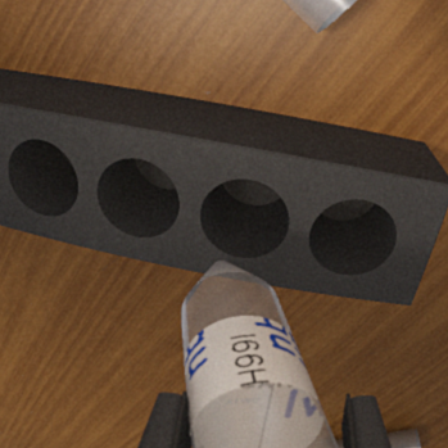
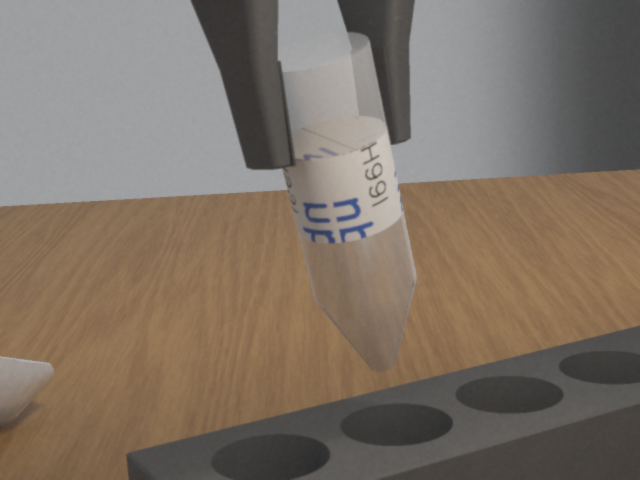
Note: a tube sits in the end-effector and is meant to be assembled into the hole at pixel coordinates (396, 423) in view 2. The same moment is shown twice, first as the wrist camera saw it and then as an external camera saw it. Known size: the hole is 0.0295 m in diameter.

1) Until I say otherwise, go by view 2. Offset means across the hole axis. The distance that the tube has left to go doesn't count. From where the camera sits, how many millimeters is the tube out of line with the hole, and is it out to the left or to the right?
3 mm, to the left

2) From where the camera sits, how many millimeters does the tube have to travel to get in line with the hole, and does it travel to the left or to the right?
3 mm, to the right

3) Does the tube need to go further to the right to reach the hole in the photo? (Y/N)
Y

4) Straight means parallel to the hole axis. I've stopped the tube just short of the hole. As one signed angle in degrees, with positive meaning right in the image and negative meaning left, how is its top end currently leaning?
-8°

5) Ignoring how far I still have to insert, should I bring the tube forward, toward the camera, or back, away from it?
I should bring it forward.

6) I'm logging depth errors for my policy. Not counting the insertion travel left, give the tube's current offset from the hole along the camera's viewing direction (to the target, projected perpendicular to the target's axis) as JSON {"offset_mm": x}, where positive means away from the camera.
{"offset_mm": 13}

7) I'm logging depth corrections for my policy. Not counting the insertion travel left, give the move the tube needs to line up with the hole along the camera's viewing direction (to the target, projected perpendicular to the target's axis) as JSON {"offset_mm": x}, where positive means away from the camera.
{"offset_mm": -13}

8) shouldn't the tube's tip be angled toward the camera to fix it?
yes

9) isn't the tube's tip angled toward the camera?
no
